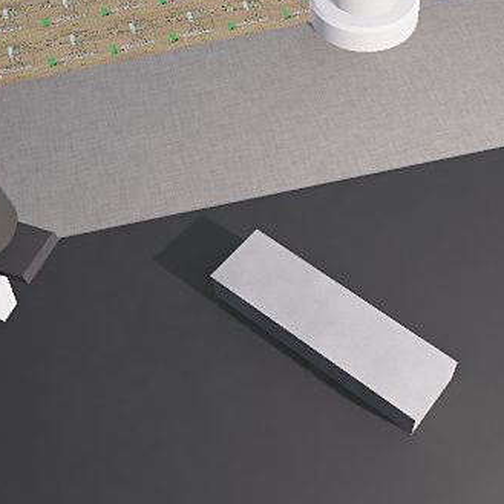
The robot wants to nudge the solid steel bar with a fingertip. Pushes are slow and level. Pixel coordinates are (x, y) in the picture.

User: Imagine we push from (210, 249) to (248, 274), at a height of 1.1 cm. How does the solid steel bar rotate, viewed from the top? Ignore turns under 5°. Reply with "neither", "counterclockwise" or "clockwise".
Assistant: neither
